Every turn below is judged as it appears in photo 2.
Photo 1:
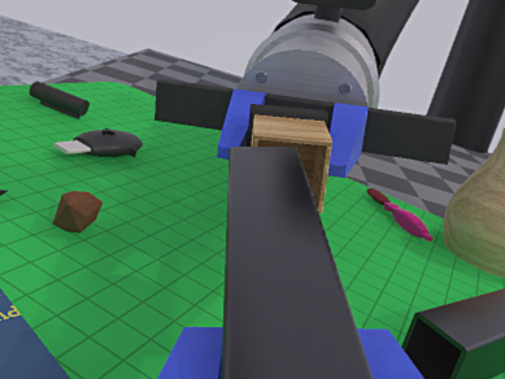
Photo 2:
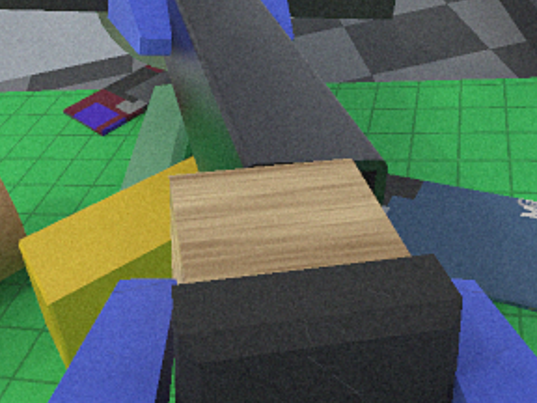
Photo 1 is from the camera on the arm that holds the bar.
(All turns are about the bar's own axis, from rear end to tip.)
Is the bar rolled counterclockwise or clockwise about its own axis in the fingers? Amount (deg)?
0 degrees
